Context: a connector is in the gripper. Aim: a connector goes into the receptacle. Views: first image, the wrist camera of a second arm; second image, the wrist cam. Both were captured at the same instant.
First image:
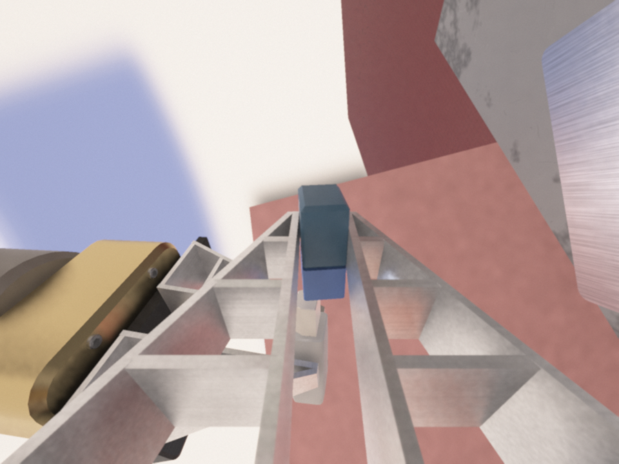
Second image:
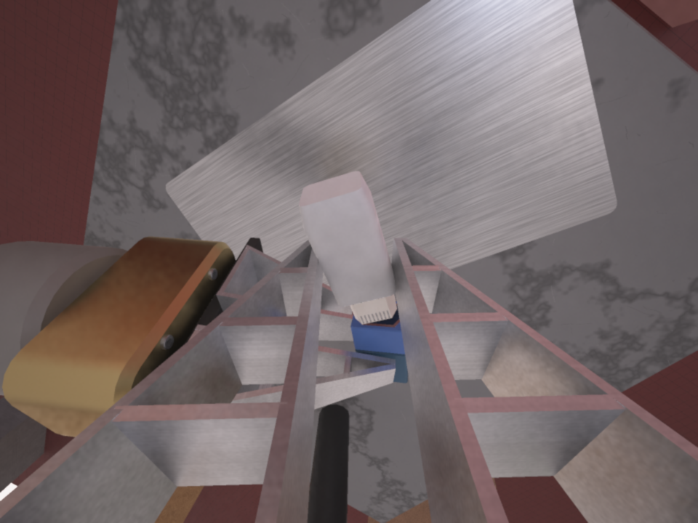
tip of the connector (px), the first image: (306, 298)
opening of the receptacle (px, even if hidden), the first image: (321, 281)
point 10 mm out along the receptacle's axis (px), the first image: (321, 302)
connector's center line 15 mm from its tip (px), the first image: (308, 330)
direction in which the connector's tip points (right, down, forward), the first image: [-0.03, -0.94, -0.34]
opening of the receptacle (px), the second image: (380, 314)
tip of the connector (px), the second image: (375, 312)
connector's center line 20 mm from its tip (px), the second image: (358, 265)
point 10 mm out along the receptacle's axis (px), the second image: (378, 294)
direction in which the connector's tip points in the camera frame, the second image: [0.29, 0.76, 0.58]
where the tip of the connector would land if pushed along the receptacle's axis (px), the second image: (377, 326)
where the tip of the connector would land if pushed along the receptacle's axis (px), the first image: (306, 283)
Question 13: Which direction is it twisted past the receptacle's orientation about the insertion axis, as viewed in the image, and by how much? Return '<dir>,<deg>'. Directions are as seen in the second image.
counterclockwise,13
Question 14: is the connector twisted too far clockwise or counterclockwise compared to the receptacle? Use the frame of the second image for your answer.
counterclockwise
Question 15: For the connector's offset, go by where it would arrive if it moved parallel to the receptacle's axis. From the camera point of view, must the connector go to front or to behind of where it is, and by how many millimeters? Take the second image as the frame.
To behind, 5.3 mm
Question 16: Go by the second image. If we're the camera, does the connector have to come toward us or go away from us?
away from us
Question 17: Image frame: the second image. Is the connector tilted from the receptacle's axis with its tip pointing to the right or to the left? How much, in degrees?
right, 10°
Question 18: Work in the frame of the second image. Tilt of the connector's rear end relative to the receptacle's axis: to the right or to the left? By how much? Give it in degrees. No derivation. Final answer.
left, 10°
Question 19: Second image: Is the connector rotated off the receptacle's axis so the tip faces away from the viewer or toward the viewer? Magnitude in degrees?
toward, 2°
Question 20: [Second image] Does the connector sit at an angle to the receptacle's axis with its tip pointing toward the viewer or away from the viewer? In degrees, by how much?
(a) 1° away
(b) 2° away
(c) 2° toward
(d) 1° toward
c
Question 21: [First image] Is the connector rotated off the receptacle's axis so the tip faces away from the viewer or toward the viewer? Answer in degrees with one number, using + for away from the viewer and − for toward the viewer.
10
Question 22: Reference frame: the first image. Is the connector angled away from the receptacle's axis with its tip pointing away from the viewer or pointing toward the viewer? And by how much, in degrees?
away, 10°
